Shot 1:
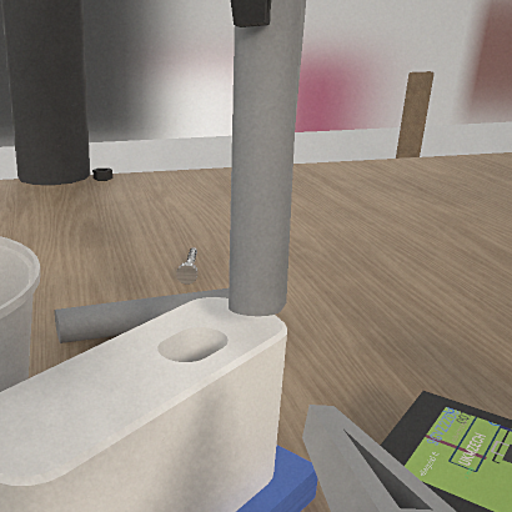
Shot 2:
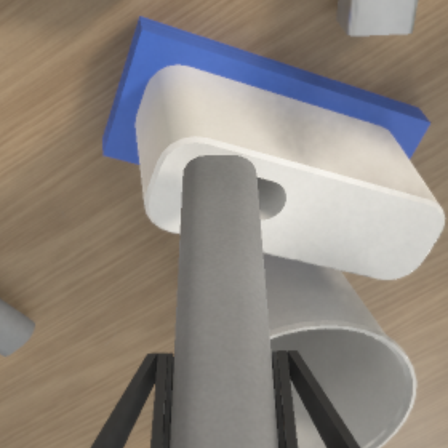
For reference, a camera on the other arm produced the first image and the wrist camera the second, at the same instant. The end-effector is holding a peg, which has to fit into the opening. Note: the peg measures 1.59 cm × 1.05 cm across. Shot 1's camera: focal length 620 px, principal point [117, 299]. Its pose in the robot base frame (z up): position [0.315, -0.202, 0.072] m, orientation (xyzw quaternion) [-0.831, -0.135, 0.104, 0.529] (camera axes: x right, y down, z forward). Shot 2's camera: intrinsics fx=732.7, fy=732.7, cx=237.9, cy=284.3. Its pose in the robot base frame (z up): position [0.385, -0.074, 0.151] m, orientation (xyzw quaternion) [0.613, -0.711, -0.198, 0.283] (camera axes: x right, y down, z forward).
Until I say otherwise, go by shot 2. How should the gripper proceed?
Tilt the peg's tail end 8° to the right, pivoting on its tip. Turn it 22° clockwise, as seen from its tail end. Shift the peg 5.7 mm to the right and 12.7 mm away from the viewer. Then guide it straight in.
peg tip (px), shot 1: [257, 304]
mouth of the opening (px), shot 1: [193, 343]
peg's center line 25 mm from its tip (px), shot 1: [262, 181]
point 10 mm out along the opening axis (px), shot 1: [194, 299]
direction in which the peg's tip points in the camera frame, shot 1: [0.03, 0.96, 0.28]
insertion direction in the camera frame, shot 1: [0.03, 0.91, 0.42]
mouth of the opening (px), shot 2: [253, 198]
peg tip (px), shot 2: [219, 175]
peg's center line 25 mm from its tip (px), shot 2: [221, 251]
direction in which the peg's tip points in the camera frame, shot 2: [-0.03, -0.68, 0.73]
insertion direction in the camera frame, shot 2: [-0.16, -0.63, 0.76]
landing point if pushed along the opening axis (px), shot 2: [215, 159]
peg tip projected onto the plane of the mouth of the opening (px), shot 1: [255, 334]
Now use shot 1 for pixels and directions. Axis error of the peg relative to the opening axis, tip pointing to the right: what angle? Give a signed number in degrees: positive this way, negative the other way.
1
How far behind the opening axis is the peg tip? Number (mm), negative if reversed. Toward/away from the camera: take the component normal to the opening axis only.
5.6
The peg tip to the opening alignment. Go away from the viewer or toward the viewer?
toward
